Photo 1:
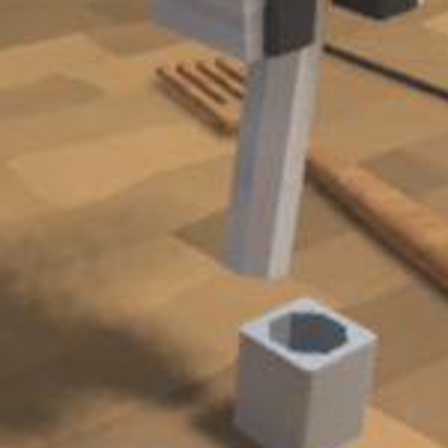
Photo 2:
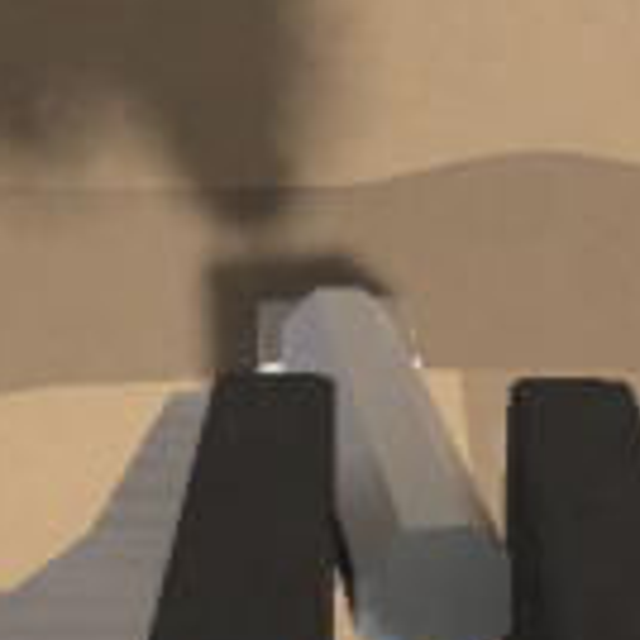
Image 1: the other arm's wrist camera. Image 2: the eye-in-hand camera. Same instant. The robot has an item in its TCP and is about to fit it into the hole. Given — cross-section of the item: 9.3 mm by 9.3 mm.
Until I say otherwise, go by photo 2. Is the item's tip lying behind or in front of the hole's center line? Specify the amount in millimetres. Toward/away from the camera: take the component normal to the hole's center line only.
in front, 10.7 mm
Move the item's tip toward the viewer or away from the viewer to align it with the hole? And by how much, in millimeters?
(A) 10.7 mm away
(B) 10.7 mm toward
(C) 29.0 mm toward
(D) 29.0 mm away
A
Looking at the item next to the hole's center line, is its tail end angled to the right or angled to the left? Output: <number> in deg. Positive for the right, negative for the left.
+5
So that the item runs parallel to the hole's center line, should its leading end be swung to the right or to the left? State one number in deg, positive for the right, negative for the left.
+5
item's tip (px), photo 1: (254, 263)
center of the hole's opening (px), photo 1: (308, 332)
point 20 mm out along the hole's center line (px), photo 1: (322, 201)
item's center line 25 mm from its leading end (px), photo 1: (279, 91)
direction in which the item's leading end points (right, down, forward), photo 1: [-0.10, 0.88, 0.46]
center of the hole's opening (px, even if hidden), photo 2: (342, 435)
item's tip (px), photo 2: (337, 343)
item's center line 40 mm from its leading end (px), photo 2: (423, 569)
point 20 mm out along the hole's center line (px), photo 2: (354, 540)
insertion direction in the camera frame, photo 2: [-0.06, -0.22, 0.97]
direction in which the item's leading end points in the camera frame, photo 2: [-0.14, -0.22, 0.97]
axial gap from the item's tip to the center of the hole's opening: 6.3 mm
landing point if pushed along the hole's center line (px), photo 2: (334, 317)
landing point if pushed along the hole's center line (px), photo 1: (251, 301)
